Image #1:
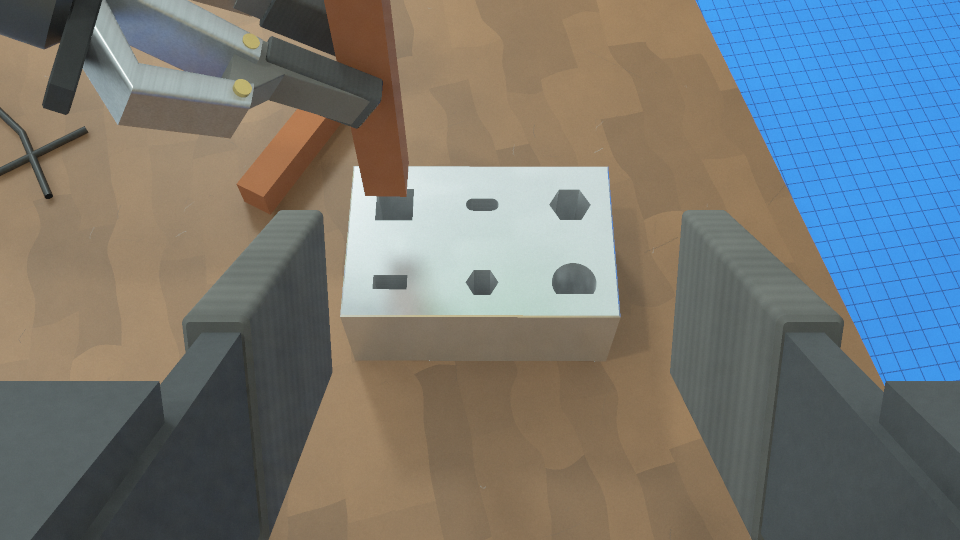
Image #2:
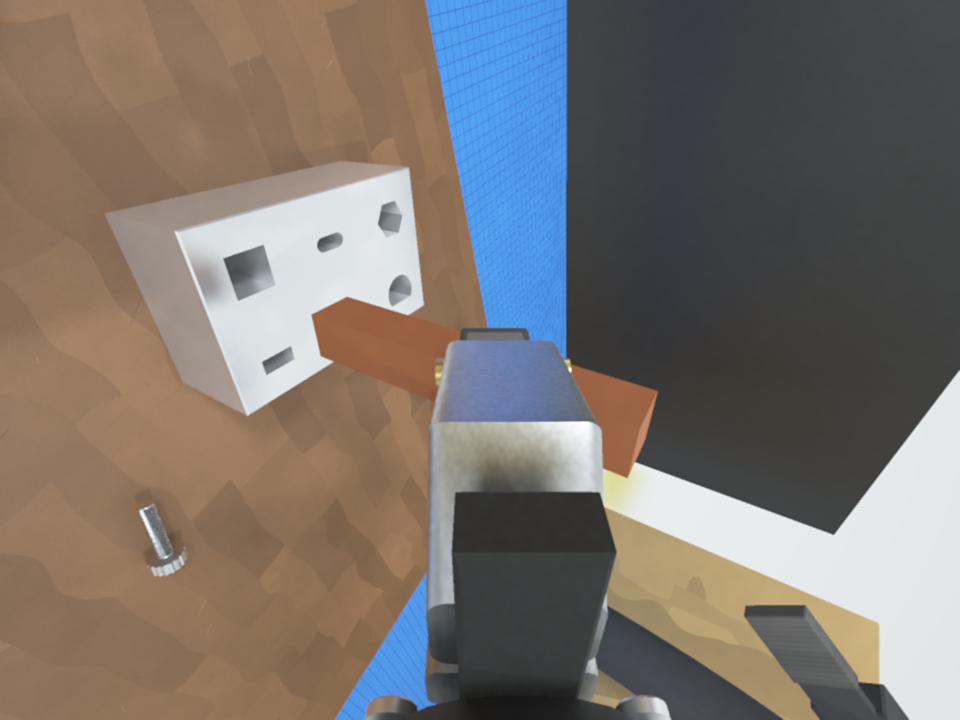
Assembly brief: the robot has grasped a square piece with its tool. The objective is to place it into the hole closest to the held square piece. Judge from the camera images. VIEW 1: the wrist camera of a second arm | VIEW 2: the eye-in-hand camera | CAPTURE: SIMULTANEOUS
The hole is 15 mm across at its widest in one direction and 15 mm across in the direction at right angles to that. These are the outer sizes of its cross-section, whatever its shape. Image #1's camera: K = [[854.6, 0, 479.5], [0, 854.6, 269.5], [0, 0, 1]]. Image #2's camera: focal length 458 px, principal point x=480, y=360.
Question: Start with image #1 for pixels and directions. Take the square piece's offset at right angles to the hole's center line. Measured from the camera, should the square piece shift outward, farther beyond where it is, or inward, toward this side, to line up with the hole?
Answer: Outward
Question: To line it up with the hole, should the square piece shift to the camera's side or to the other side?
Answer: the other side
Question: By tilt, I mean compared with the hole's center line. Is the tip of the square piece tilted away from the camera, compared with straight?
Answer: Yes
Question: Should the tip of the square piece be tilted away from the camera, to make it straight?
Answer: No
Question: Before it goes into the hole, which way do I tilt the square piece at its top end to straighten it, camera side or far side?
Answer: Far side
